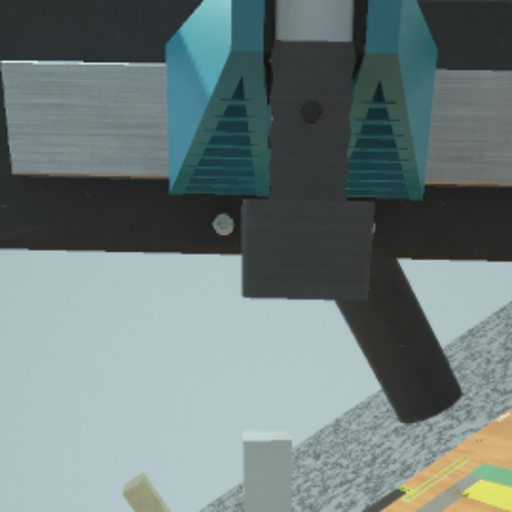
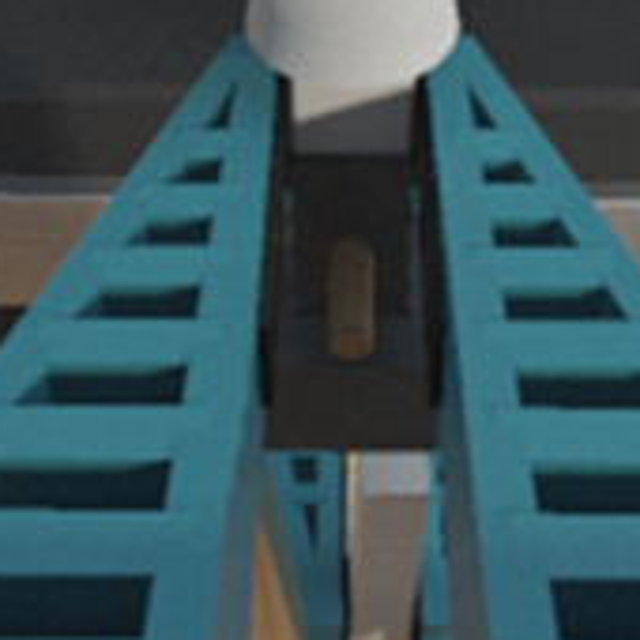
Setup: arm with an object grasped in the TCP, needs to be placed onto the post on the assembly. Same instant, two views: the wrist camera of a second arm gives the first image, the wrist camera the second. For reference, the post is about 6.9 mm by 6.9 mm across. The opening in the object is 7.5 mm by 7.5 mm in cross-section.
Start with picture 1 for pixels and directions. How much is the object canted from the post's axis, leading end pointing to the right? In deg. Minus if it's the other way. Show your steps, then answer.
Leading end at (302, 295)
30 mm back along its center line: (312, 50)
If it were straight, that would be at (302, 57)
The difference has a component of 9.2 px to the right
At about 7.79 px/mm, that's 9.2 / 7.79 = 1.2 mm
Its back end leans asin(1.2 / 30) = 2° that way, so its leading end points to the left
So: -2
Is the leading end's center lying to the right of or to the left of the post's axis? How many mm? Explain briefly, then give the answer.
Leading end at (302, 295), post at (266, 435)
Gap along the axis ≈ 19.9 mm
Pushed straight on, it lands at (302, 432)
Its miss has a component of 35.7 px to the right
Scale that way ≈ 6.73 px/mm
Offset = 35.7 / 6.73 = 5.3 mm
So: 5.3 mm right
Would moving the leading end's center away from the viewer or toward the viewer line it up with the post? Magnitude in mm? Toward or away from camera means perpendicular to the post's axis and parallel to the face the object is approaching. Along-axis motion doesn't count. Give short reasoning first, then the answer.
Picture 1: leading end at (302, 295), post at (266, 435)
Picture 2: leading end at (351, 372), post at (394, 459)
Let g be the gap along the axis, d the offset away from picture 1's camera, and s the offset to the right in picture 1
s ≈ 5.3 mm
In picture 1 it looks 19.9 mm out along the axis: 0.98 g + 0.2 d - 0.01 s = 19.9
In picture 2 it looks 6.7 mm out along the axis: 0.47 g - 0.88 d - 0.11 s = 6.7
Solving: g = 19.9 mm, d = 2.3 mm
So: 2.3 mm toward
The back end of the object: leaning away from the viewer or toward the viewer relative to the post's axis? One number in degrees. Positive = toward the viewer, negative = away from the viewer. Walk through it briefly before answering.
Leading end at (302, 295)
30 mm back along its center line: (312, 50)
If it were straight, that would be at (302, 57)
The difference has a component of 8.9 px toward the viewer
At about 3.24 px/mm, that's 8.9 / 3.24 = 2.7 mm
Its back end leans asin(2.7 / 30) = 5° that way, so its leading end points away from the viewer
So: 5
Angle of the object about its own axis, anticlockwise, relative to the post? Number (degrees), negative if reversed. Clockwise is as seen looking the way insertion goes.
-4
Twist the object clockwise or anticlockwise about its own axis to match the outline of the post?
Anticlockwise
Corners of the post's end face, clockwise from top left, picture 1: (242, 431), (288, 430), (292, 439), (243, 441)
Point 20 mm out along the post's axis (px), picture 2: (406, 350)
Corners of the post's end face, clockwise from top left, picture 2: (359, 428), (423, 426), (430, 492), (363, 494)
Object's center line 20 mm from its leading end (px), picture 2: (351, 222)
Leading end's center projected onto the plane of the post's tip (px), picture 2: (343, 480)
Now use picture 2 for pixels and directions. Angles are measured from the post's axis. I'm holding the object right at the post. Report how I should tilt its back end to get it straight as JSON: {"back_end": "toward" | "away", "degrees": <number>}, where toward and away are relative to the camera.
{"back_end": "toward", "degrees": 5}
